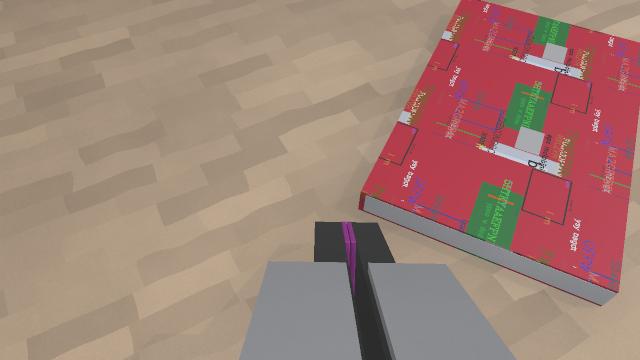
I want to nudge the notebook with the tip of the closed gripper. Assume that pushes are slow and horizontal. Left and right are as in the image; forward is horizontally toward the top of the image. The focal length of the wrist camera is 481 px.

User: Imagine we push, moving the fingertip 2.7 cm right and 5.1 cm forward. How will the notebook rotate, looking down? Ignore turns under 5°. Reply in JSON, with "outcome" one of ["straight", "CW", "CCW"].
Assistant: {"outcome": "CW"}

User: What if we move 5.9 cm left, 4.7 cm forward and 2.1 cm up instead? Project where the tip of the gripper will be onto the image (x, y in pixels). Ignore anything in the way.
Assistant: (182, 105)

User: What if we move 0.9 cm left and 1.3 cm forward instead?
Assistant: (319, 216)
